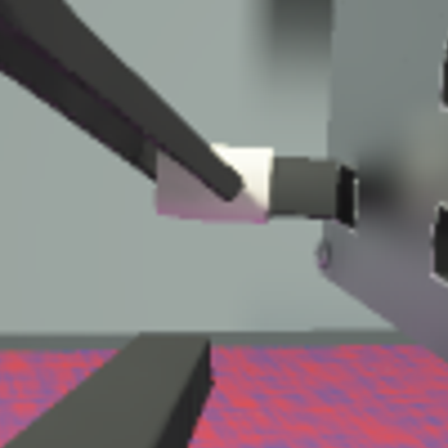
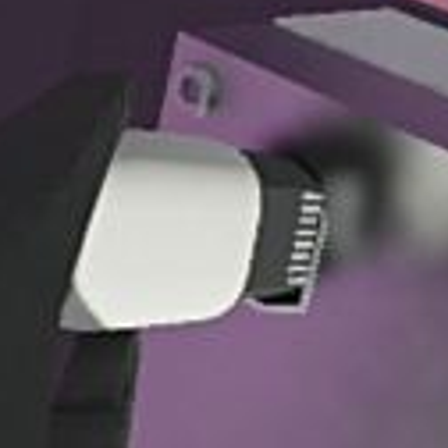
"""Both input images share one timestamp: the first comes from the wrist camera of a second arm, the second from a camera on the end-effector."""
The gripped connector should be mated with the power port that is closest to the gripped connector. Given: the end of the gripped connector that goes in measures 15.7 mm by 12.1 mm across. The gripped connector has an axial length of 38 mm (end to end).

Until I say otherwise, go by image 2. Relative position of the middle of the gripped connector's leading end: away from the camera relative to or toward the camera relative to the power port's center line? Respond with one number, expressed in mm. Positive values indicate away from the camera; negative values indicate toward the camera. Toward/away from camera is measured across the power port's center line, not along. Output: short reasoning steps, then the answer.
Image 2: leading end at [272, 226], power port at [269, 239]
Image 1: leading end at [336, 189], power port at [347, 196]
Let g be the gap along the axis, d the offset away from image 2's camera, and s the offset downward in image 2
s ≈ -1.4 mm
In image 2 it looks -0.7 mm out along the axis: 0.65 g + 0.76 d + 0.01 s = -0.7
In image 1 it looks 2.4 mm out along the axis: 0.96 g - 0.14 d - 0.23 s = 2.4
Solving: g = 1.8 mm, d = -2.4 mm
Answer: -2.4

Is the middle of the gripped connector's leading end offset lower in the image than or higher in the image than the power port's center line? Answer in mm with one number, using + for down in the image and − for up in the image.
-1.4

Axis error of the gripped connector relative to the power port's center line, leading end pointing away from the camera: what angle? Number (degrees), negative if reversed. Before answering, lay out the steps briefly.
Leading end at [272, 226]
20 mm back along its center line: [160, 225]
If it were straight, that would be at [149, 264]
The difference has a component of 17.8 px toward the camera
At about 6.99 px/mm, that's 17.8 / 6.99 = 2.5 mm
Its rear end leans asin(2.5 / 20) = 7° that way, so its leading end points away from the camera
Answer: 7

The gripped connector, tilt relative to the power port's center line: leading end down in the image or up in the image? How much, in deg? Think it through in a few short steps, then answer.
Leading end at [272, 226]
20 mm back along its center line: [160, 225]
If it were straight, that would be at [149, 264]
The difference has a component of 33.4 px up in the image
At about 9.94 px/mm, that's 33.4 / 9.94 = 3.4 mm
Its rear end leans asin(3.4 / 20) = 10° that way, so its leading end points down in the image
Answer: Down, 10°

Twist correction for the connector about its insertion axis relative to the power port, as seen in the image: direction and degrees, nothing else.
clockwise 11°

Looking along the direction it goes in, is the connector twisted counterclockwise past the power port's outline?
Yes.
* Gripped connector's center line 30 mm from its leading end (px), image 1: [194, 183]
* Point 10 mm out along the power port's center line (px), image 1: [301, 195]
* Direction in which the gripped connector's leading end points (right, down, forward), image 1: [0.99, 0.04, 0.15]
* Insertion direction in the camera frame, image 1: [0.94, 0.01, 0.35]
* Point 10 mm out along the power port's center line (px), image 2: [213, 257]
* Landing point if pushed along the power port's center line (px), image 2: [281, 223]
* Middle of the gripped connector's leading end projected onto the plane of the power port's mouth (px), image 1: [344, 189]

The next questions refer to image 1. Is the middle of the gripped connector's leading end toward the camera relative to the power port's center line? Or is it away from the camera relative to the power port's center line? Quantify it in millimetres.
Away, 2.5 mm
